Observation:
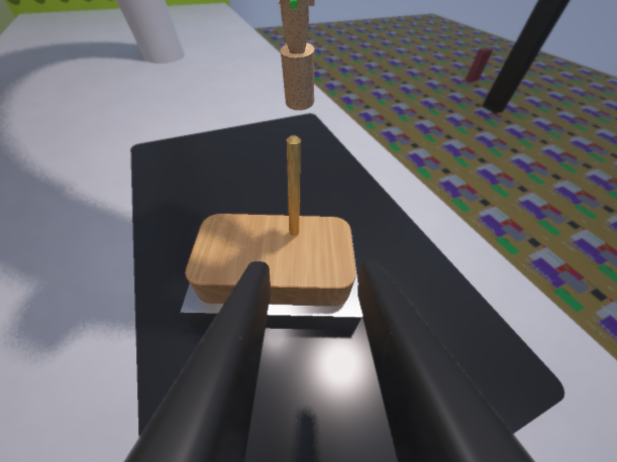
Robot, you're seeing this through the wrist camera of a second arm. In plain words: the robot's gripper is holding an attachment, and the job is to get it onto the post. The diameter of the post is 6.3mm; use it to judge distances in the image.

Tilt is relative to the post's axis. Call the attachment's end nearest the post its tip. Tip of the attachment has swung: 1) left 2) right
2
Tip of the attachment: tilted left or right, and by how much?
Right by 4°
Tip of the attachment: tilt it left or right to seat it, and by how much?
Left by 4°
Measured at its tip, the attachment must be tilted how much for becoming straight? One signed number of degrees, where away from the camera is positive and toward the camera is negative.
-7°
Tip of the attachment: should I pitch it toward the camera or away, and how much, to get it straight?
Toward, 7°
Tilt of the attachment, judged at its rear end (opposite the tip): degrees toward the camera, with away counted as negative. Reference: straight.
7°
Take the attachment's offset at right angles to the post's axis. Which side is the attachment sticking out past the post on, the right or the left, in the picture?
right
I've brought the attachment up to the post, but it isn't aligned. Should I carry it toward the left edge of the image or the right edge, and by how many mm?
The left edge, 2.7 mm
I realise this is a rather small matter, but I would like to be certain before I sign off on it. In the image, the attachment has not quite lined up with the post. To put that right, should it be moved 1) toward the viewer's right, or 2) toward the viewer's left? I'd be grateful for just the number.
2
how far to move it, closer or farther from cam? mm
closer, 11.4 mm
